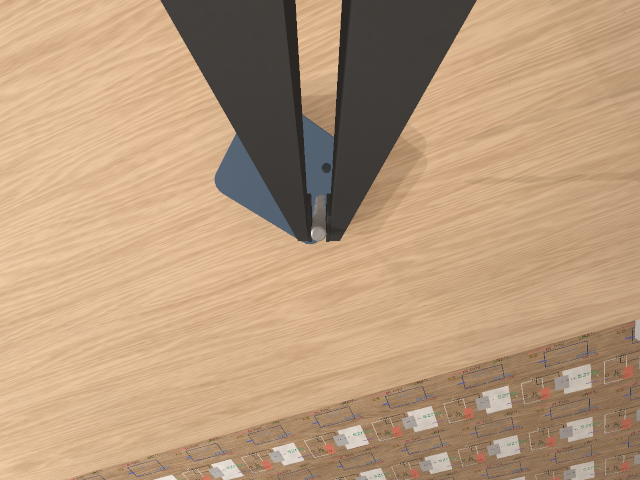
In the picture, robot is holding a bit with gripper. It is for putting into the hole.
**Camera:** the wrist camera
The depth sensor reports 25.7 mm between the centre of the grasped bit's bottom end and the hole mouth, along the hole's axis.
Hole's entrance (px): [326, 168]
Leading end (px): [320, 197]
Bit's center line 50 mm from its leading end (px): [319, 222]
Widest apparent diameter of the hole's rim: 10 px
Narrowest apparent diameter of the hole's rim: 10 px
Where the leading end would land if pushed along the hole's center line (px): [320, 190]
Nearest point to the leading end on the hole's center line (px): [328, 172]
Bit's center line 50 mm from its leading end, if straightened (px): [321, 224]
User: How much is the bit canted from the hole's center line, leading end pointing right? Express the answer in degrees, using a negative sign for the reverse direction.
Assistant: 1
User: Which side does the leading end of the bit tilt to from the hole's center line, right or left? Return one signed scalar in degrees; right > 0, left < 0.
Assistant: 1
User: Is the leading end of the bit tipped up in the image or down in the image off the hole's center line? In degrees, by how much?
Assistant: Down, 1 deg
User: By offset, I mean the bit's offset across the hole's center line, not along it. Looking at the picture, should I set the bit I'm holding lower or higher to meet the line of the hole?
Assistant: higher
